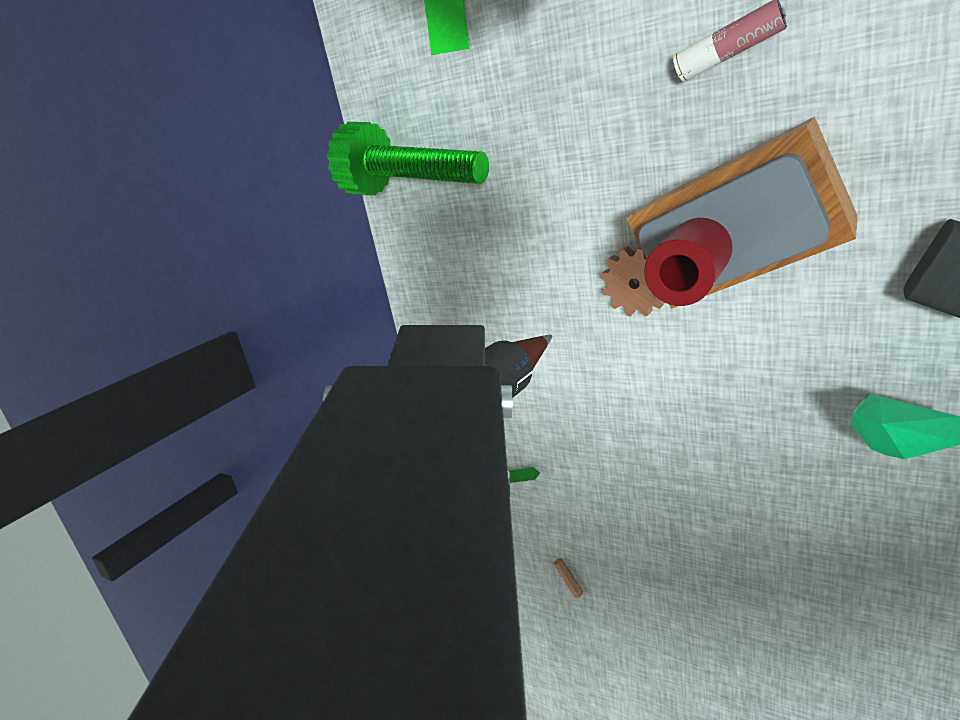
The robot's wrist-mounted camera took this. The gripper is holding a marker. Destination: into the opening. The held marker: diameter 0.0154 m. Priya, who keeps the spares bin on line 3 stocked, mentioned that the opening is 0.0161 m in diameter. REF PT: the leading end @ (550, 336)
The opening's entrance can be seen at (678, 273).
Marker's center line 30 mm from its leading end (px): (509, 365)
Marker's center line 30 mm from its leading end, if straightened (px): (506, 376)

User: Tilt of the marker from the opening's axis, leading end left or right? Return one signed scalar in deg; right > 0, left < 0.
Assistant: -1

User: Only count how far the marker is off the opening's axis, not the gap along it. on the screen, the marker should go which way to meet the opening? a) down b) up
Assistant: a

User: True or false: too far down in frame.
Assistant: False

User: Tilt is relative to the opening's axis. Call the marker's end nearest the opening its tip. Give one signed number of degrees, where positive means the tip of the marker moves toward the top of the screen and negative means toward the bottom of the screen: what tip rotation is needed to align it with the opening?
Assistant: 7

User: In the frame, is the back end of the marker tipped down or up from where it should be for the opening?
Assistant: up
